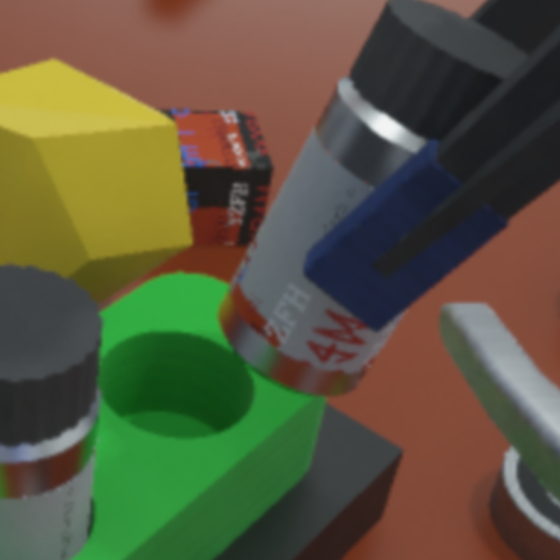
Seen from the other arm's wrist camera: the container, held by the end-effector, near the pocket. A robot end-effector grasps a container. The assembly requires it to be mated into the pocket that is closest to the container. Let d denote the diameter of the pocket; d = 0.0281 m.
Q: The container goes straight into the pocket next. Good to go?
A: Not yet. Tilt the container's top 16° to the left and 8° nearer to the camera, pivoting on its lower end. Shift the container 17 mm to the left and 4 mm further from the camera. Then push it straight in.
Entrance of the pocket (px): [176, 381]
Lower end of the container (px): [284, 351]
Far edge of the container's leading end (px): [285, 317]
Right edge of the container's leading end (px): [344, 378]
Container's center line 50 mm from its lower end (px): [435, 91]
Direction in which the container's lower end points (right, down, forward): [-0.38, 0.78, 0.49]
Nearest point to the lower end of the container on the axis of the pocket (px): [185, 318]
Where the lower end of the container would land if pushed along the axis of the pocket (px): [270, 414]
